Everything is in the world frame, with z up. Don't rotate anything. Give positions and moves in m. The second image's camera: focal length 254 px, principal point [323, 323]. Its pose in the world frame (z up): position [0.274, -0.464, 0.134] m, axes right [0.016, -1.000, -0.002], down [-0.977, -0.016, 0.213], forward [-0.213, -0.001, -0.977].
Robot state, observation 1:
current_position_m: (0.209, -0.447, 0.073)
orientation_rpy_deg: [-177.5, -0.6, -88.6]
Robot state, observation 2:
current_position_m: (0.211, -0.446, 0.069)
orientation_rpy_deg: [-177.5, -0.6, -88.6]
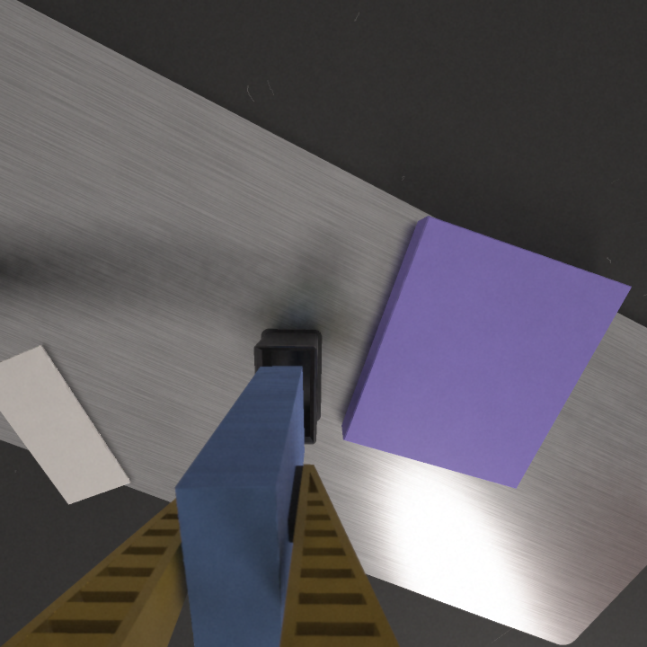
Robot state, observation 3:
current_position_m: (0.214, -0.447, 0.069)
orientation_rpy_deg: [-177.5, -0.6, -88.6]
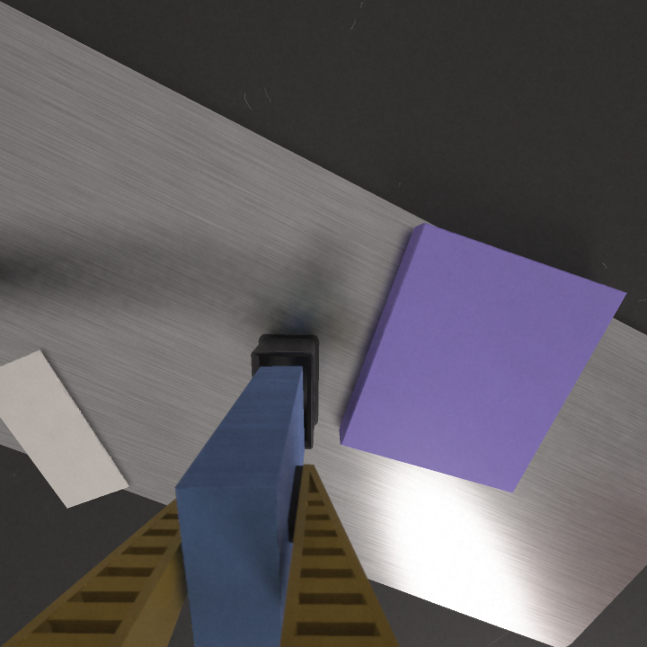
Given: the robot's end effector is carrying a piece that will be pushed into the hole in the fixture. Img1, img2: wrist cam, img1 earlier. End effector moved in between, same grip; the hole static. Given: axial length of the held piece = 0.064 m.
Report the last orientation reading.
[-177.5, -0.6, -88.6]

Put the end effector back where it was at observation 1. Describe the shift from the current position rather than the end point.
(-0.005, 0.000, 0.004)

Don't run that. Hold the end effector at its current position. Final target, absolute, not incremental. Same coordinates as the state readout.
(0.214, -0.447, 0.069)
